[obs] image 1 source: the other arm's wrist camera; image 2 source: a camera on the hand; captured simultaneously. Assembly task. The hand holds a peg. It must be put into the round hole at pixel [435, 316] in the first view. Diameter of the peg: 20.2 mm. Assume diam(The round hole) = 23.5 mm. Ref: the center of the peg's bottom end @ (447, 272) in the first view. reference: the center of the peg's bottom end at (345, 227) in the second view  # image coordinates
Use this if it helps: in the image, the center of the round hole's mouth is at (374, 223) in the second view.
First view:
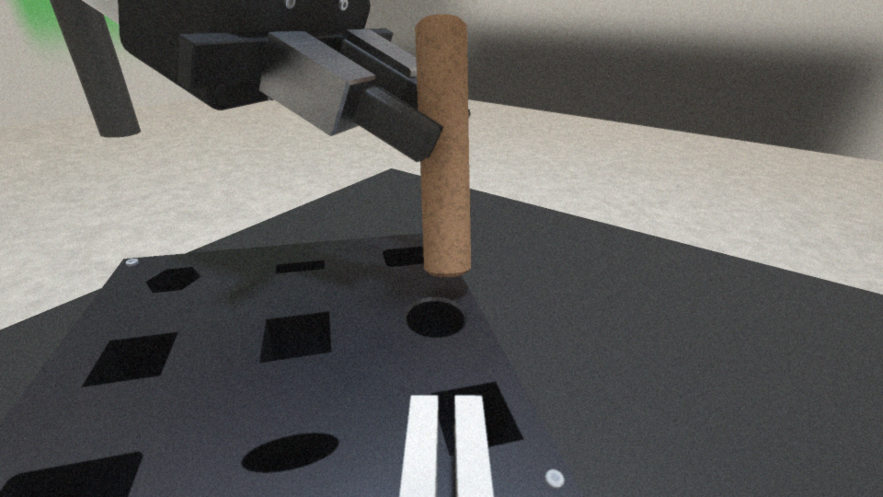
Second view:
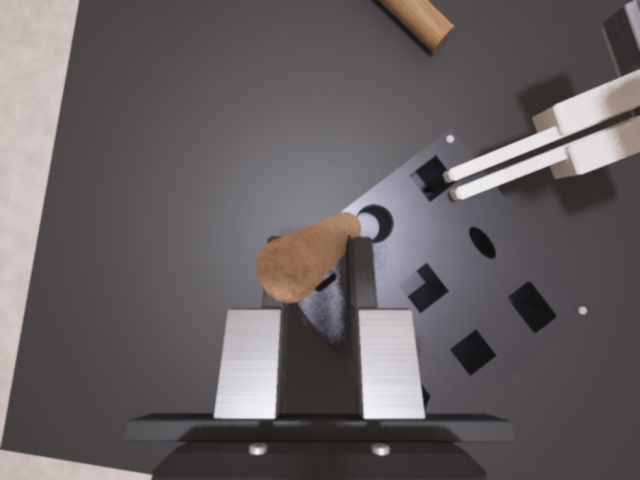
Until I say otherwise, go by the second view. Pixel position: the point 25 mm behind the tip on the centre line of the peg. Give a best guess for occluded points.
(337, 233)

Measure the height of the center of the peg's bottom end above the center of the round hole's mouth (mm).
8.7

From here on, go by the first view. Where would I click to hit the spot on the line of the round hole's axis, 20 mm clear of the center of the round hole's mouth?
(437, 274)

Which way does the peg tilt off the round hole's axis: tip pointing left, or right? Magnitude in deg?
4.4° right

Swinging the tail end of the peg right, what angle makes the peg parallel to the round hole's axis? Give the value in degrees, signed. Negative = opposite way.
4.4

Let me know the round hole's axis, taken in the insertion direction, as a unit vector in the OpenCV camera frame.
[-0.04, 0.87, 0.49]

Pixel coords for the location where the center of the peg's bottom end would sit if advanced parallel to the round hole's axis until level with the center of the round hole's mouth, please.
(446, 289)

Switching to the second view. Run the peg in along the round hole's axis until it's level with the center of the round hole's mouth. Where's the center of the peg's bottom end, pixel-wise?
(344, 228)

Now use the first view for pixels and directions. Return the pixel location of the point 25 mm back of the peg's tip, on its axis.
(446, 214)

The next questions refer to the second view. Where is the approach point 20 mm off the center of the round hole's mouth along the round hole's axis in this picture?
(380, 221)

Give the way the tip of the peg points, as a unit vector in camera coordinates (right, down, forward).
[0.27, -0.18, 0.95]

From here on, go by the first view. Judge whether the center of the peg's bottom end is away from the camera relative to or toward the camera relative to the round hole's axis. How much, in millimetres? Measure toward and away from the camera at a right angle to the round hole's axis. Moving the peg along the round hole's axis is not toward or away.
19.3 mm away

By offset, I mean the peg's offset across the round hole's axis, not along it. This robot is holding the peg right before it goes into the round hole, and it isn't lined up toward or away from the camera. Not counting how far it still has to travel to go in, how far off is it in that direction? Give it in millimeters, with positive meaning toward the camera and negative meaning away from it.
-19.3 mm

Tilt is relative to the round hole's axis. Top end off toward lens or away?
away

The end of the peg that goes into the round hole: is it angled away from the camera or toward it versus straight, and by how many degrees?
Toward the camera, 18.6°

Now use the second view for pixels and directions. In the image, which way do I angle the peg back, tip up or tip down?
Tip down

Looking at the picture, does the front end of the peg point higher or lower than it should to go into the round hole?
higher

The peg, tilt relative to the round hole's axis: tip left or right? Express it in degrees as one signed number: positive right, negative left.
15.7
